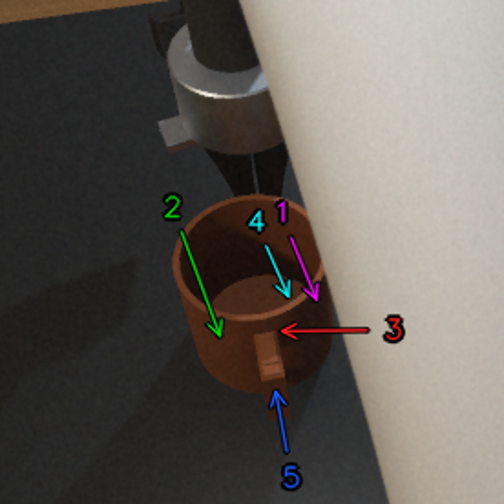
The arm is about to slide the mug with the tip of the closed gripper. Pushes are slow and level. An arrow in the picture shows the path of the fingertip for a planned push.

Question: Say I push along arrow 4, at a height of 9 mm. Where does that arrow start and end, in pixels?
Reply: From (266, 245) to (288, 296)

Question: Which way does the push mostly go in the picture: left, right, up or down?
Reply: down

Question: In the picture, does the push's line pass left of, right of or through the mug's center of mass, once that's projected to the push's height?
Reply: Right of it

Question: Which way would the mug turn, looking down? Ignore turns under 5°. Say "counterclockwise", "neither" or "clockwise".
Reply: clockwise
